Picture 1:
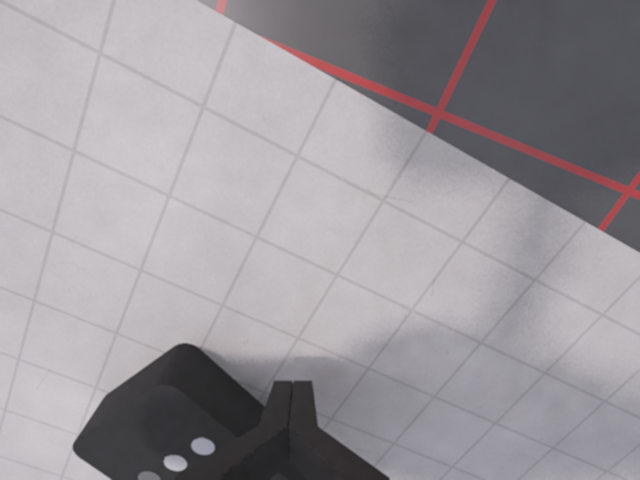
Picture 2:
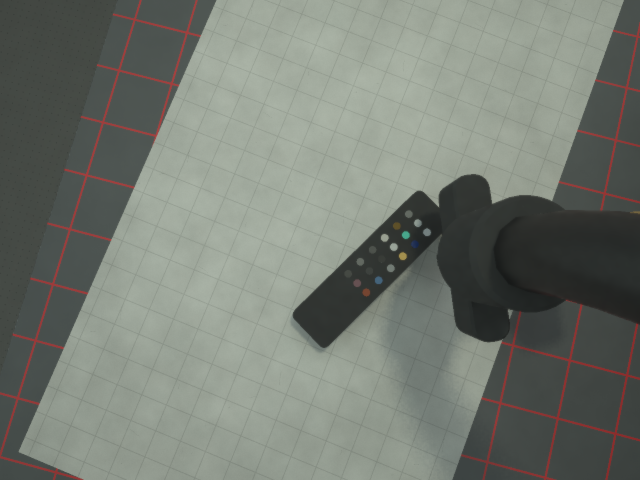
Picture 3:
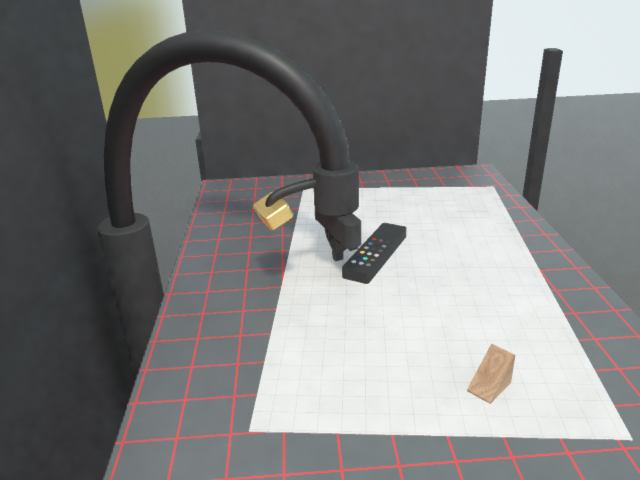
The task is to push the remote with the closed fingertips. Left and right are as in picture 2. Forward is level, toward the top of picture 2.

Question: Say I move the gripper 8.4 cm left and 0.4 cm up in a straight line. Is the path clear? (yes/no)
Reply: no
